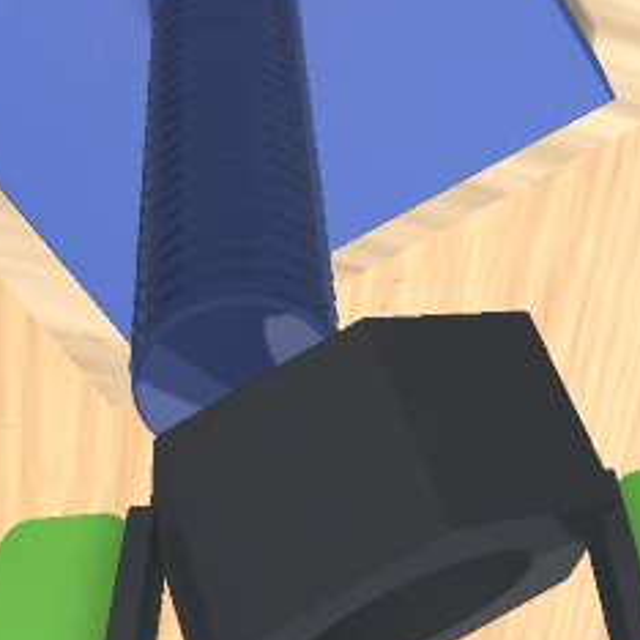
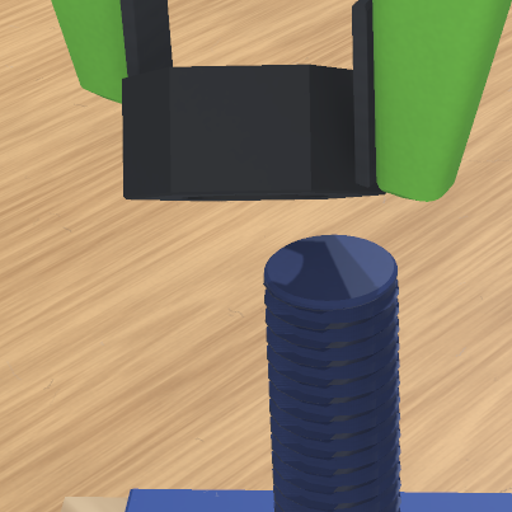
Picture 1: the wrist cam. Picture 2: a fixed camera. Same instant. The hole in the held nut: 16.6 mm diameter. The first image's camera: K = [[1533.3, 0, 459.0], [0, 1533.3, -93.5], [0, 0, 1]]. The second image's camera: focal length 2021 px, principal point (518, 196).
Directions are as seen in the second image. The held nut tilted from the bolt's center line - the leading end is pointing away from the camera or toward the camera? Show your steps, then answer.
If it were straight, the held nut would be seen about 60° from end-on
It's seen about 92° from end-on
Its rear end leans 92 - 60 = 32° away from the camera, so its leading end points toward the camera
Final answer: toward
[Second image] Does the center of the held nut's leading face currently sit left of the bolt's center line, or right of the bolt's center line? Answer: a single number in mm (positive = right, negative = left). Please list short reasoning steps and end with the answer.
Leading end at (255, 197), bolt at (330, 266)
Gap along the axis ≈ 9.7 mm
Pushed straight on, it lands at (259, 270)
Its miss has a component of 71.7 px left
Scale that way ≈ 8.77 px/mm
Offset = 71.7 / 8.77 = 8.2 mm
Final answer: -8.2
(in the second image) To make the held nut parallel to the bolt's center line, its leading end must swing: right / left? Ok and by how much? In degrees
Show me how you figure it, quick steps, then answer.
Leading end at (255, 197)
10 mm back along its center line: (254, 108)
If it were straight, that would be at (251, 118)
The difference has a component of 2.0 px right
At about 9.09 px/mm, that's 2.0 / 9.09 = 0.2 mm
Its rear end leans asin(0.2 / 10) = 1° that way, so its leading end points left
Final answer: 1° right
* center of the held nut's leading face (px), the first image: (336, 416)
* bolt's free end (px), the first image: (237, 384)
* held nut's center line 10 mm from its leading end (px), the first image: (392, 559)
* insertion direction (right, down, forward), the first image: [-0.15, -0.40, 0.91]
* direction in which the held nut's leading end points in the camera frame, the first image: [-0.40, -0.73, 0.56]
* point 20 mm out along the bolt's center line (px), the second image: (326, 112)
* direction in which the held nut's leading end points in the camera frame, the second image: [0.02, 1.00, -0.03]
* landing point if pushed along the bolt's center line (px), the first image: (326, 324)
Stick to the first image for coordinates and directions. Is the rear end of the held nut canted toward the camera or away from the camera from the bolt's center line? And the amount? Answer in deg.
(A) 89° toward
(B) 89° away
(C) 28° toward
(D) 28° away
D
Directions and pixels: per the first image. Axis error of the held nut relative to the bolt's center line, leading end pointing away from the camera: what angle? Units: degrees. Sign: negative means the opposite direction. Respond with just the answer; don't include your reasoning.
-28
